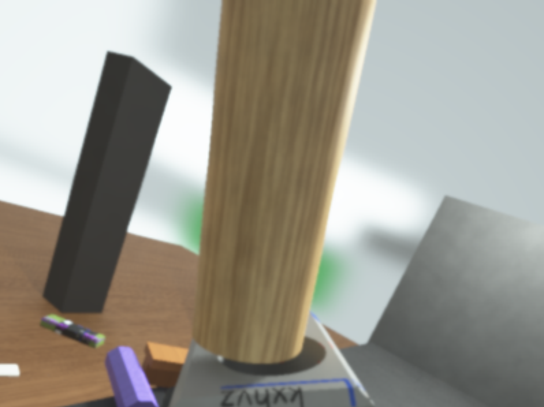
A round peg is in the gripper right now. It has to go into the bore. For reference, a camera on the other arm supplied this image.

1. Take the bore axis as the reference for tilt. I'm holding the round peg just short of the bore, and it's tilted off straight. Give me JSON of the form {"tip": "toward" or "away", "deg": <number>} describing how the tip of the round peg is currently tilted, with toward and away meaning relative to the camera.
{"tip": "away", "deg": 2}

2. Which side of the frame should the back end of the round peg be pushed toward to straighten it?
Left

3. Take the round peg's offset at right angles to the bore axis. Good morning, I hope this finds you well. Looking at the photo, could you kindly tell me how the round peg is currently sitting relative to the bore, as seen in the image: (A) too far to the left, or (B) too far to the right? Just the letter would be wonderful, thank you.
A
